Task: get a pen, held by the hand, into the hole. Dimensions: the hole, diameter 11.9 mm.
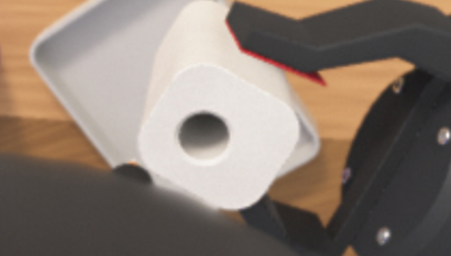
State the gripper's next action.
Swing the pen's tail end 3° farther from the camera, pivoting on its leading end. Move the pen 14.4 mm right and 3.8 mm farther from the camera. Then slide it straight in.
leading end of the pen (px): [134, 161]
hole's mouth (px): [204, 138]
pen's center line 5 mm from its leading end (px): [132, 170]
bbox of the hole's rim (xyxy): [178, 114, 229, 161]
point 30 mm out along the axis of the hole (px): [203, 195]
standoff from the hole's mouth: 25.5 mm
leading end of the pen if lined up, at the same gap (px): [203, 185]
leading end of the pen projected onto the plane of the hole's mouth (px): [143, 116]
